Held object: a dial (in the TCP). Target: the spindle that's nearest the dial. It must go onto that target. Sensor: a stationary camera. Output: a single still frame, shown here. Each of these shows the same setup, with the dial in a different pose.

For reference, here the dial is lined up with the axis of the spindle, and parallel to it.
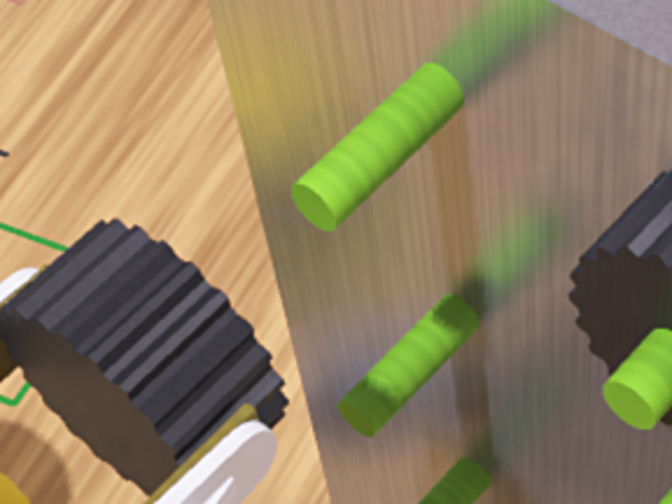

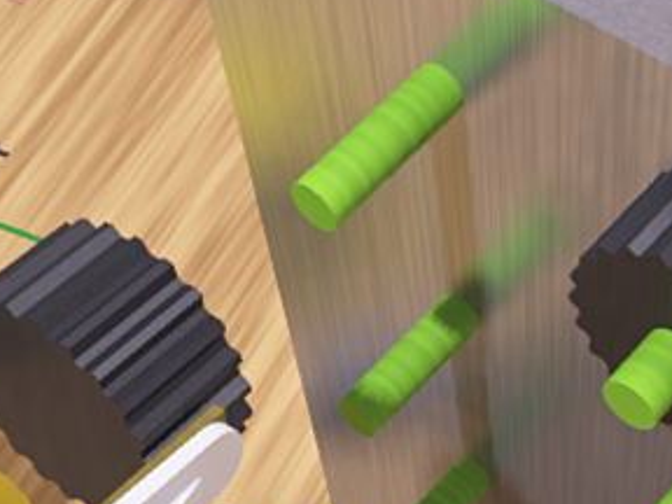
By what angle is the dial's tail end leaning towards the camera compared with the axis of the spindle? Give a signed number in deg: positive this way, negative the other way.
10
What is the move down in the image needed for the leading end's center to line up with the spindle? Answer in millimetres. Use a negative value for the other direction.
2
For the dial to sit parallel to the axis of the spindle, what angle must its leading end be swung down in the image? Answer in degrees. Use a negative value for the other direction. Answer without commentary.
-3
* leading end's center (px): [149, 334]
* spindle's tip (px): [313, 207]
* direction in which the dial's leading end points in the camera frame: [0.58, -0.63, 0.51]

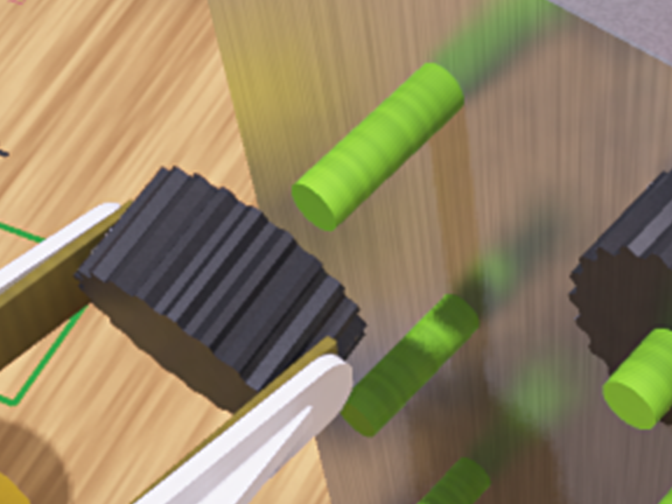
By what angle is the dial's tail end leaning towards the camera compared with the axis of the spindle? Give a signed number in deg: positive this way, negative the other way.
-8
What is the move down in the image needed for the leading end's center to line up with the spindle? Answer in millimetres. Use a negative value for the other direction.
0
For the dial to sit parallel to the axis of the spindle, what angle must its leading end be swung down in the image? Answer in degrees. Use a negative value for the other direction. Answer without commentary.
8
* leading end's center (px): [262, 255]
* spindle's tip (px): [313, 207]
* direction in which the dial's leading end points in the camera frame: [0.57, -0.80, 0.20]

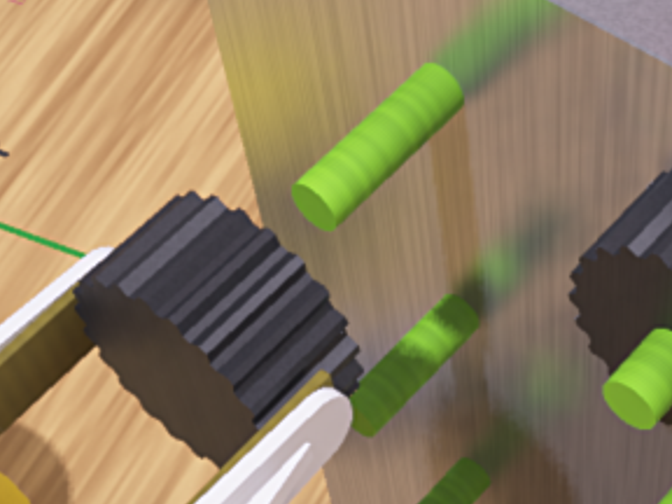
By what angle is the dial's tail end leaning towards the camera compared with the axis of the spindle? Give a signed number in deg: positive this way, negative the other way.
1
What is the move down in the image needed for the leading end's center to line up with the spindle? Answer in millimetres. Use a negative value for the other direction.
-4
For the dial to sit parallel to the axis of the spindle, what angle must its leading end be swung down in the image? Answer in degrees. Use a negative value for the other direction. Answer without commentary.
0
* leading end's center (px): [264, 297]
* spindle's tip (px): [313, 207]
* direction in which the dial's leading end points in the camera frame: [0.62, -0.69, 0.38]

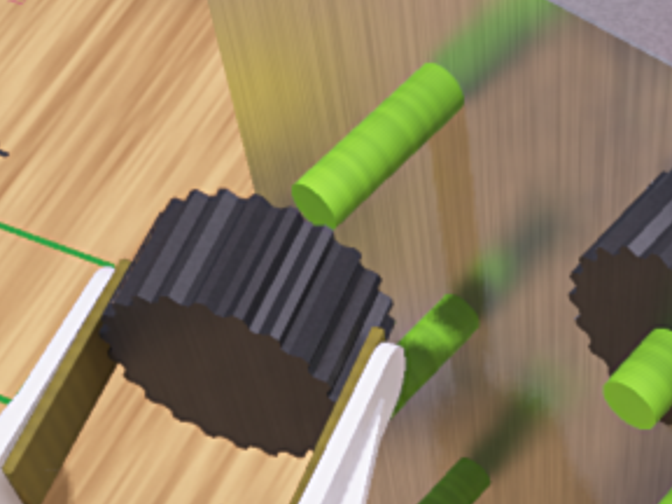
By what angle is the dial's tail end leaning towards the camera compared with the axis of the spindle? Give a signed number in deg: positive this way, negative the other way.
10
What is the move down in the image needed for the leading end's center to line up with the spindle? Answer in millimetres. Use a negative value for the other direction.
-3
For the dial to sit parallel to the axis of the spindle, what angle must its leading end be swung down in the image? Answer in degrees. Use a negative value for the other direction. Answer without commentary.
16
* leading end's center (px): [275, 277]
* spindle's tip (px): [313, 207]
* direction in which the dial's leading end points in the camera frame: [0.34, -0.84, 0.43]

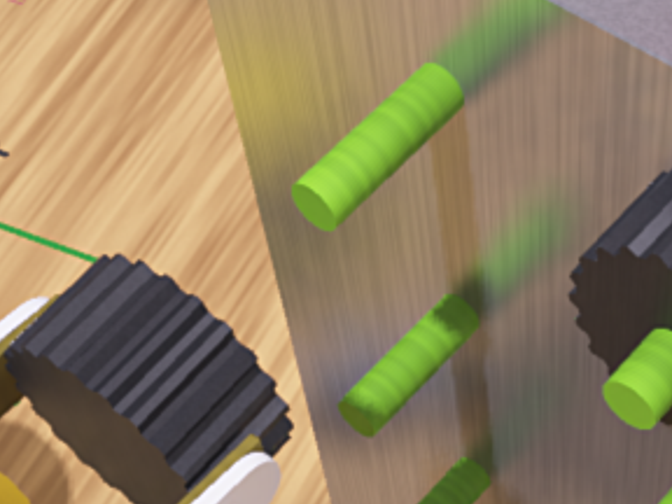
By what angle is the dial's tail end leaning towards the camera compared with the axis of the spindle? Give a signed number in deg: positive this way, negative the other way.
0
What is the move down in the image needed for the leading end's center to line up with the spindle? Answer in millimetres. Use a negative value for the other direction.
-3
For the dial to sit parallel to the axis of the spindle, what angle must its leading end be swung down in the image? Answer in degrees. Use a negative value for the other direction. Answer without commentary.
2
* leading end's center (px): [194, 351]
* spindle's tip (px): [313, 207]
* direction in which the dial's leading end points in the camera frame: [0.60, -0.72, 0.35]

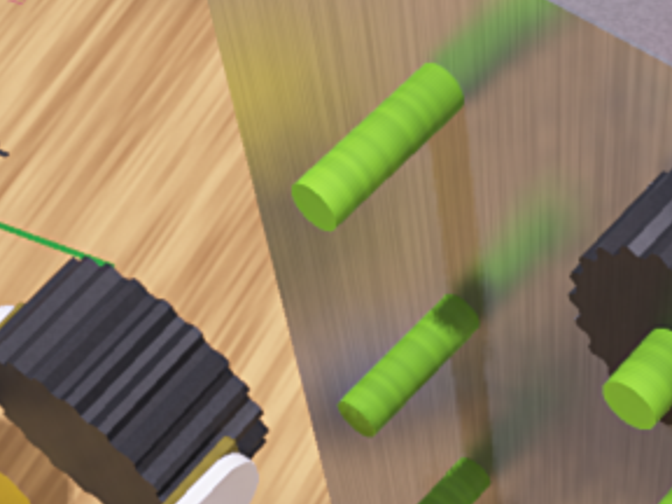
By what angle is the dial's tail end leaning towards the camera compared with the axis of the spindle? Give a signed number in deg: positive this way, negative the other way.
-1
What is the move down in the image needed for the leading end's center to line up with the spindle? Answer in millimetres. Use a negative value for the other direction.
-1
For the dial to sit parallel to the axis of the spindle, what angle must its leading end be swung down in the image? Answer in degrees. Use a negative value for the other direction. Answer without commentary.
3
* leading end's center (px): [167, 355]
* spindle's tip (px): [313, 207]
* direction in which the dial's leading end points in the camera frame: [0.60, -0.73, 0.33]

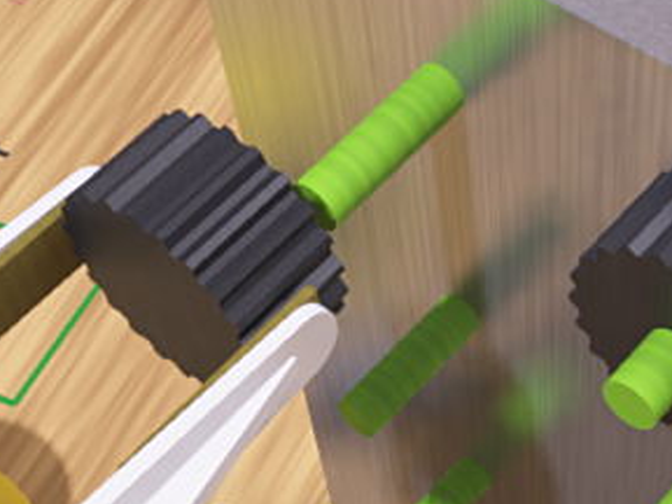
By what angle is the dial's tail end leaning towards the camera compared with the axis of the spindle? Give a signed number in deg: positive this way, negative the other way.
0
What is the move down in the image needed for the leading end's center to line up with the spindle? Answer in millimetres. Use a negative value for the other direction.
5
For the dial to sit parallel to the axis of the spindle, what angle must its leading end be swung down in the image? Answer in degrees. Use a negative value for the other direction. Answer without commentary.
0
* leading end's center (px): [250, 216]
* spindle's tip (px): [313, 207]
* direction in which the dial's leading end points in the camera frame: [0.63, -0.69, 0.36]
